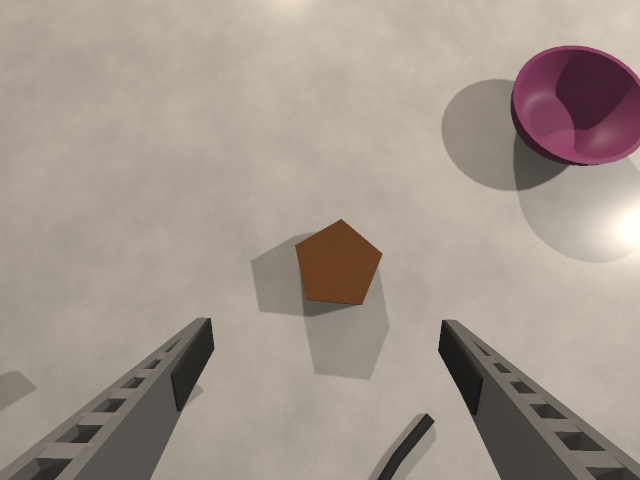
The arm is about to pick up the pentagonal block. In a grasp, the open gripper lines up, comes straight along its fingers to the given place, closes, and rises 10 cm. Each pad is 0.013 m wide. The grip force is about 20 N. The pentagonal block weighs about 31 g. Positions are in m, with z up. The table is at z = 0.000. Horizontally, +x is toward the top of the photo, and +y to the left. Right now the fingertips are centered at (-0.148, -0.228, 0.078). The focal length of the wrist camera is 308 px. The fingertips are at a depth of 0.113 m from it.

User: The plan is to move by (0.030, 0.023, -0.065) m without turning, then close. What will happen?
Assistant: A finger hits the pentagonal block on the way in.

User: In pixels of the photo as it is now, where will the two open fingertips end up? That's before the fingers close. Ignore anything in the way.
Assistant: (218, 272) and (357, 273)

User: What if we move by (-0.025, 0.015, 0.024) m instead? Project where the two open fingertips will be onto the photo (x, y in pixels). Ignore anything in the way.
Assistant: (121, 435) and (424, 439)

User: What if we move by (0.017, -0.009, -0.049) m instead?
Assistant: (265, 292) and (421, 293)

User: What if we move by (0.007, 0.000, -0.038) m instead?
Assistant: (241, 312) and (410, 313)

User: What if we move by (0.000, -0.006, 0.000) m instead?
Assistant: (228, 333) and (455, 335)
